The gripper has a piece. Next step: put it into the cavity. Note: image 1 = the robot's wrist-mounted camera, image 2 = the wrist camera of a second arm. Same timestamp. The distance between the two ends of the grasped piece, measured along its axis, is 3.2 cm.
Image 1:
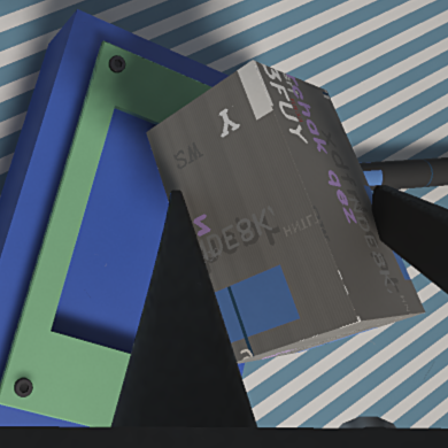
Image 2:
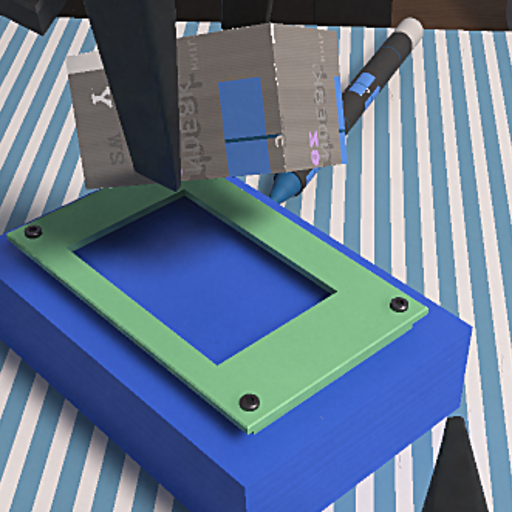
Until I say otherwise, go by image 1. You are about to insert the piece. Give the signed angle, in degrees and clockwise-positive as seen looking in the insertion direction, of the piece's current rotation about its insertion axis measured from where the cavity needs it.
-21.6°

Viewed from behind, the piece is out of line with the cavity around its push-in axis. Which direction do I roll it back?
Clockwise

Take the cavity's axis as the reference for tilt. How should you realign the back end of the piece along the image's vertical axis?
Tilt it down

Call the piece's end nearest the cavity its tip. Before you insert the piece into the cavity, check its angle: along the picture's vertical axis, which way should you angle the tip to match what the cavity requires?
Up

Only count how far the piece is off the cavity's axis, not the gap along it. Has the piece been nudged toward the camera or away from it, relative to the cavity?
Away from it

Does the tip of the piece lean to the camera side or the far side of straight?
It leans to the camera side, by 27.1°.

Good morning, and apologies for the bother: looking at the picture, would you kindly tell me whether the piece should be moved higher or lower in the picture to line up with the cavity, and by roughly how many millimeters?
Higher, by 3 mm

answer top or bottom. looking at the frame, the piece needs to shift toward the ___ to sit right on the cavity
top
